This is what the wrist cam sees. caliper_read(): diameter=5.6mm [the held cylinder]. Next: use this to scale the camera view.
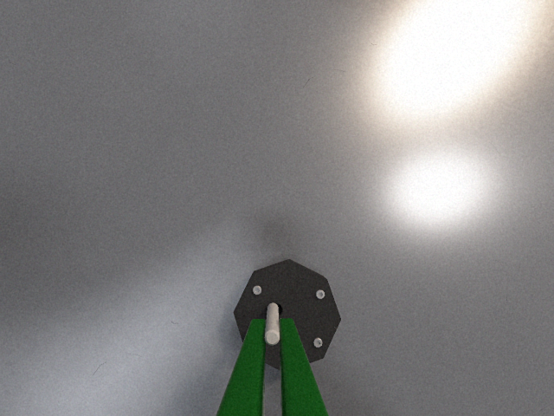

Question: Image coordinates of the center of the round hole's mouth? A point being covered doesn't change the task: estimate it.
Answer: [276, 309]
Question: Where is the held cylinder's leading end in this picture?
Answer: [272, 308]
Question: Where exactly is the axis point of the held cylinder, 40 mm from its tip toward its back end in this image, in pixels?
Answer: [272, 335]
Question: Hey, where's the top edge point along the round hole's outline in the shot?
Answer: [276, 304]
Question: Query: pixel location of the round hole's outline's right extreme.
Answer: [282, 309]
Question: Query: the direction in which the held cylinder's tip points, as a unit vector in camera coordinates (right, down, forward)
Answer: [-0.01, 0.09, 1.00]
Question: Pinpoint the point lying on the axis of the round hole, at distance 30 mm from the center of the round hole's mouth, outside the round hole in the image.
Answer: [277, 328]
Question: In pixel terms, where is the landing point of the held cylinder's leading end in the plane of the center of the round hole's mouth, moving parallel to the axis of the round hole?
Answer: [272, 307]
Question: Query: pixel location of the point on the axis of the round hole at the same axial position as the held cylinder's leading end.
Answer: [276, 310]
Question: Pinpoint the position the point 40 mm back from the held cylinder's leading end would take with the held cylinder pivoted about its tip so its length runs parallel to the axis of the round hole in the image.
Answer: [272, 335]
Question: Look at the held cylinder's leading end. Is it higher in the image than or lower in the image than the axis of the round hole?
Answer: Higher
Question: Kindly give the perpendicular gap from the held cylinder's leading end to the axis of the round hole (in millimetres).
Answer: 2.4 mm
